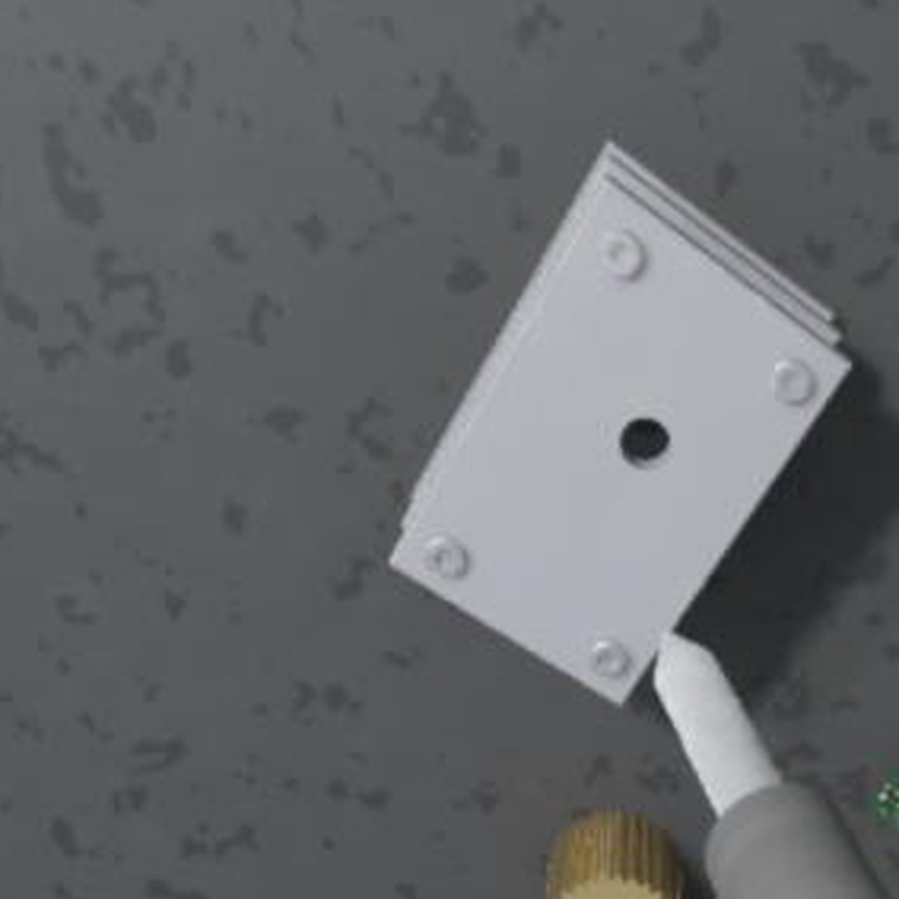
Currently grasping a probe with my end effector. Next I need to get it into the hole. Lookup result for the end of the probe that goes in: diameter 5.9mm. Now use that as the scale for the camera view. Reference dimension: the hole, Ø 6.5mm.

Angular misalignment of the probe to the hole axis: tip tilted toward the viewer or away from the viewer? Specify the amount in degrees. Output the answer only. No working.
1° toward
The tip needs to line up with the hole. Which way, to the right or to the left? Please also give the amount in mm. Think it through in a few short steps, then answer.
Tip at (666, 635), hole at (645, 444)
Gap along the axis ≈ 69.8 mm
Pushed straight in, it lands at (662, 419)
Its miss has a component of 16.9 px to the right
Scale that way ≈ 7.91 px/mm
Offset = 16.9 / 7.91 = 2.1 mm
So: 2.1 mm left
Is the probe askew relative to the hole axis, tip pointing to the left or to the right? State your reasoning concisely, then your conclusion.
Tip at (666, 635)
30 mm back along its center line: (745, 788)
If it were straight, that would be at (669, 782)
The difference has a component of 76.3 px to the right
At about 12.46 px/mm, that's 76.3 / 12.46 = 6.1 mm
Its rear end leans asin(6.1 / 30) = 12° that way, so its tip points to the left
So: Left
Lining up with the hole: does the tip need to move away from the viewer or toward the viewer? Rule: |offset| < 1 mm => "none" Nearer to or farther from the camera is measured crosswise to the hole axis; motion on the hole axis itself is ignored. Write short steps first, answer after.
Tip at (666, 635), hole at (645, 444)
Gap along the axis ≈ 69.8 mm
Pushed straight in, it lands at (662, 419)
Its miss has a component of 25.3 px toward the viewer
Scale that way ≈ 8.23 px/mm
Offset = 25.3 / 8.23 = 3.1 mm
So: Away
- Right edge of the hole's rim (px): (671, 444)
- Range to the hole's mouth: 23.1 cm
